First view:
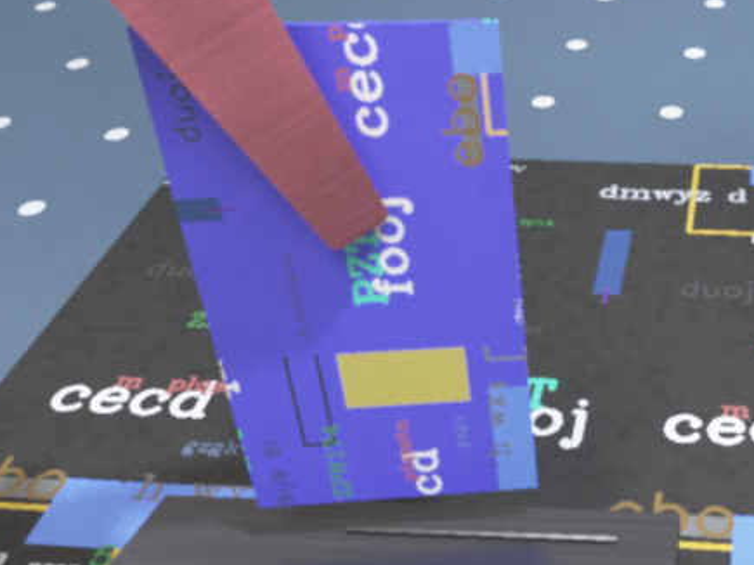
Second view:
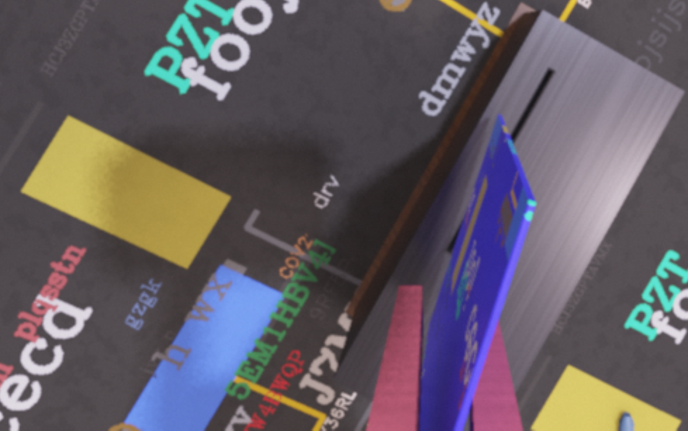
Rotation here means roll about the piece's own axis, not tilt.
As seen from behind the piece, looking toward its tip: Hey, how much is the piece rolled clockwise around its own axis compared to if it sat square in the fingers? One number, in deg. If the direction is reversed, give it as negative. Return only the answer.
18.3

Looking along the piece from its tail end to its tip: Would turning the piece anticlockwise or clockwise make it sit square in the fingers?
anticlockwise

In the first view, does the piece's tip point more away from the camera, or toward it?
away

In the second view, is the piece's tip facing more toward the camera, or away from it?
away
